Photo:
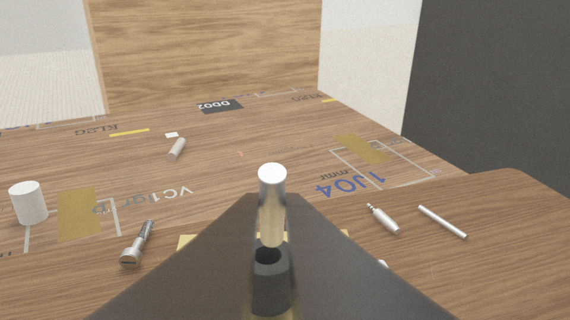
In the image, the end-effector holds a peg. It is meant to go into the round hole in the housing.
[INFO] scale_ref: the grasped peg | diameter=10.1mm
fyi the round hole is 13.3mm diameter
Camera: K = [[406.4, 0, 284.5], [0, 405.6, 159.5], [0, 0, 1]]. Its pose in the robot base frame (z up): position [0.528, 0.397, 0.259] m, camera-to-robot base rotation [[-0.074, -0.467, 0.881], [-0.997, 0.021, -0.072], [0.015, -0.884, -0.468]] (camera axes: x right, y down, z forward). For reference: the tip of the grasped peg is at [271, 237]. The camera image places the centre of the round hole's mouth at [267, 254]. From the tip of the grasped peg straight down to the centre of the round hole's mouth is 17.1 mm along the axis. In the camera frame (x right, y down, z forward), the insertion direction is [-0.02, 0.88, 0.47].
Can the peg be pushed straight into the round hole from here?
No. Swing the peg's rear end 16° farther from the camera, pivoting on its tip. Shift the peg 2.0 mm left and 8.5 mm farther from the camera. Then guide it straight in.

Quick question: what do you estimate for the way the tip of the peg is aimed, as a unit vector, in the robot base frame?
[0.28, -0.01, -0.96]

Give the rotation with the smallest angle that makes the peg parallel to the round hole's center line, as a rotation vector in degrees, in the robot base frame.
[1, 16, 0]

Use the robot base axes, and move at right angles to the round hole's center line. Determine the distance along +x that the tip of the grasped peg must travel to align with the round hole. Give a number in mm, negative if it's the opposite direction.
8.6

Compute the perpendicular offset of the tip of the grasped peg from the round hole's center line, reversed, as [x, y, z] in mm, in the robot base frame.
[8.6, 1.7, 0.0]

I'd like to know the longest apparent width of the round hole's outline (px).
28

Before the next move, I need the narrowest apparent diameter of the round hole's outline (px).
19

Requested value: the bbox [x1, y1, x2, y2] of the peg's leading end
[260, 227, 283, 247]

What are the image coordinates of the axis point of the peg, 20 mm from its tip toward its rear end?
[272, 207]

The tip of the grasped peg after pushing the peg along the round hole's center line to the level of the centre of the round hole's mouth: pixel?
[271, 267]

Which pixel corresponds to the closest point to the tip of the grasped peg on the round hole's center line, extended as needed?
[267, 225]

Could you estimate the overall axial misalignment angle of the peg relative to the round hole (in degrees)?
16
